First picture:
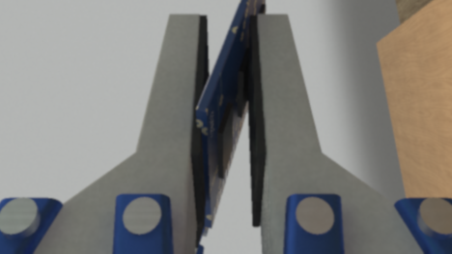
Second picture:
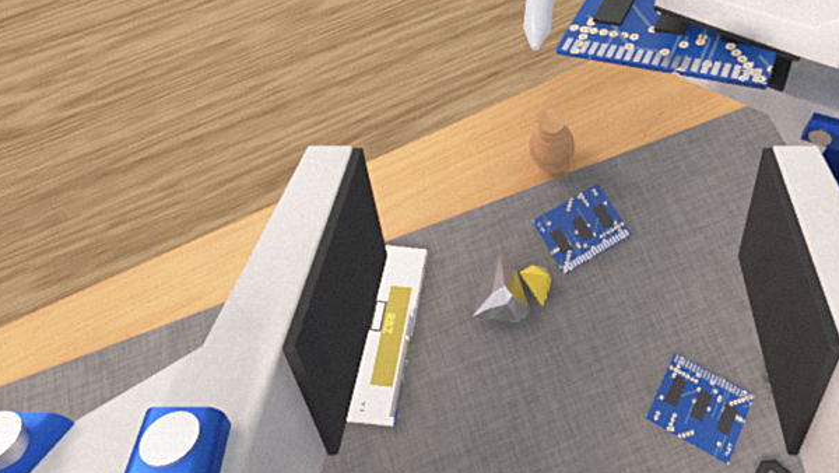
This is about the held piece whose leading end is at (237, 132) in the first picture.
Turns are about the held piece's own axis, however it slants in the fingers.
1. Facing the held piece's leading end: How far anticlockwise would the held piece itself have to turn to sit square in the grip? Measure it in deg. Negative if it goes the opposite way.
-15
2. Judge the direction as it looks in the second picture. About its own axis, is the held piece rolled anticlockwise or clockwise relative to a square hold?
Anticlockwise
